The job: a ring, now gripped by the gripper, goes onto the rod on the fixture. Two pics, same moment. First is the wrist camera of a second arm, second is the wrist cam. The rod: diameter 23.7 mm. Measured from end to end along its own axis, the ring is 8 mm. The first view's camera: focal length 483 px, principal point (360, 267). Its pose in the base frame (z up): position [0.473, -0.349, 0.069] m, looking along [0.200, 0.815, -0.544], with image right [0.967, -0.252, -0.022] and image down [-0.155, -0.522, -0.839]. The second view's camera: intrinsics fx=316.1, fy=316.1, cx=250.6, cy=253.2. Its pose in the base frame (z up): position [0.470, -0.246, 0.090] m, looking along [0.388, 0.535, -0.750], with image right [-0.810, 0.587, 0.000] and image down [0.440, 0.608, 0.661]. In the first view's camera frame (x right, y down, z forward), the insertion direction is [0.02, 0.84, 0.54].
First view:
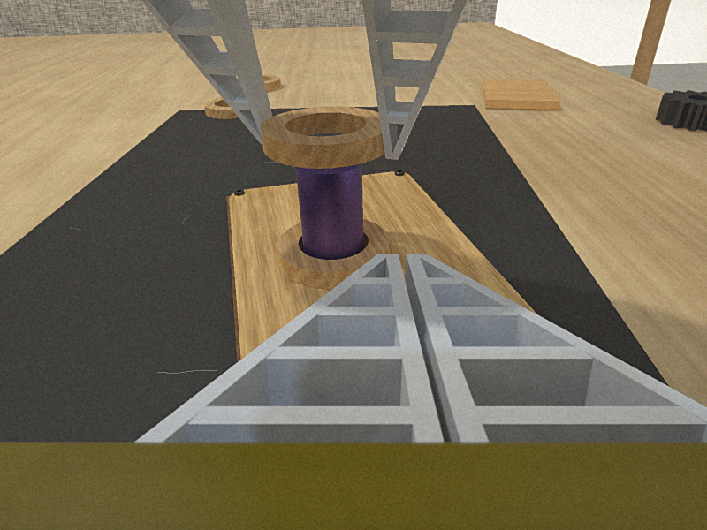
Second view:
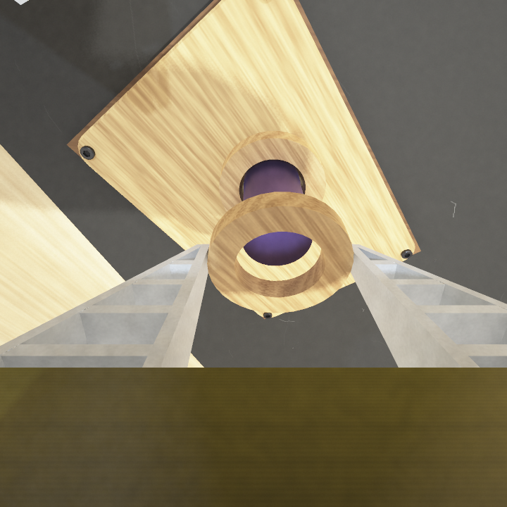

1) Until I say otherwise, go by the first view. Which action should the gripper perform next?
It's lined up and straight, so slide it straight on.
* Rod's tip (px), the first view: (328, 161)
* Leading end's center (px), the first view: (327, 145)
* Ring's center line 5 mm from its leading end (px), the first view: (326, 131)
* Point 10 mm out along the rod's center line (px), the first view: (326, 133)
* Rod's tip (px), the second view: (277, 240)
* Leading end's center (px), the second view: (278, 251)
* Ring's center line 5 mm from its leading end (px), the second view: (279, 261)
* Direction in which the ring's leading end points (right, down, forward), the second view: [0.00, -0.66, 0.75]
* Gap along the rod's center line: 6.0 mm
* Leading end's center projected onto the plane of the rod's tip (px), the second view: (277, 239)
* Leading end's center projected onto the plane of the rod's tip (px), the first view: (328, 161)
